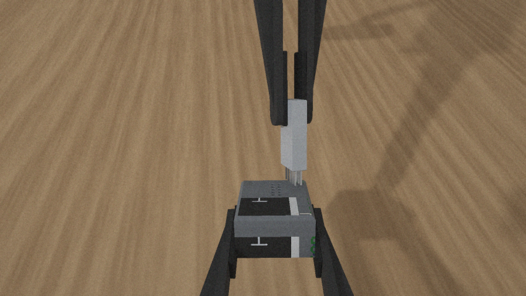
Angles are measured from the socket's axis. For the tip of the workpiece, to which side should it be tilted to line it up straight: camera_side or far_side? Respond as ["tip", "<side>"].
["tip", "far_side"]
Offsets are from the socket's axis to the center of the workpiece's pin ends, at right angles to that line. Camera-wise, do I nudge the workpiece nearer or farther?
nearer
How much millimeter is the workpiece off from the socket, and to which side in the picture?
7 mm to the right
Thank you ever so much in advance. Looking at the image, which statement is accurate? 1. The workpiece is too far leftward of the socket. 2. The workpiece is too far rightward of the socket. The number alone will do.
2
